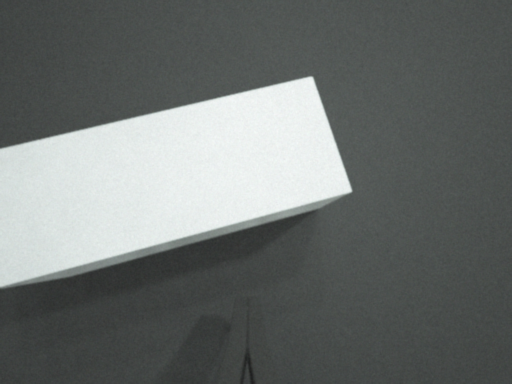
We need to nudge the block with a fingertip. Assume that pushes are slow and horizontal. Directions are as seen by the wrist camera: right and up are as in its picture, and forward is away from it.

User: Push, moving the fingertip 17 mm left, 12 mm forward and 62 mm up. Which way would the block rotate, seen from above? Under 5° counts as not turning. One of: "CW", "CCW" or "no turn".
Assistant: CCW
